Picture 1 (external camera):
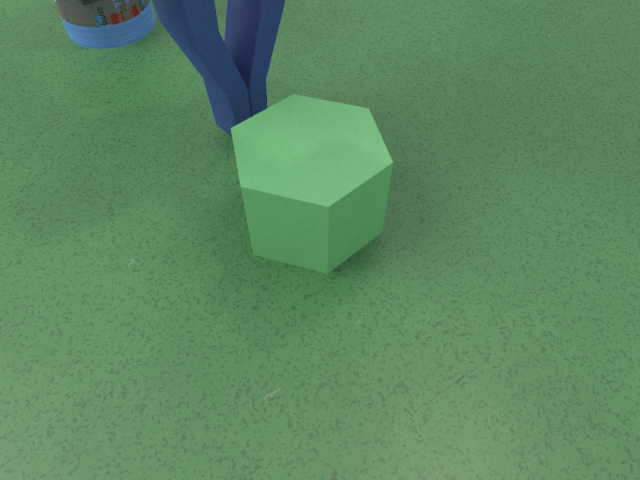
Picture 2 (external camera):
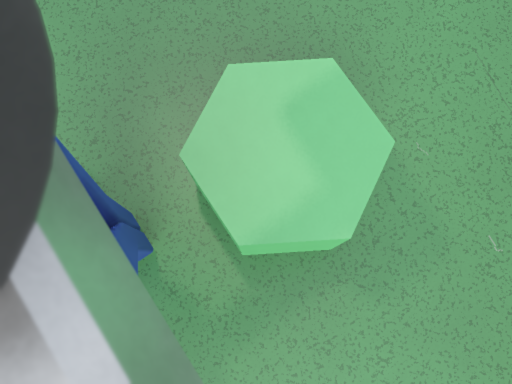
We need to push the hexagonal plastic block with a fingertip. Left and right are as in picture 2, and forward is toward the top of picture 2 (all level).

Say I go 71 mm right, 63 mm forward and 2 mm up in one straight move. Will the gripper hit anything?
Yes
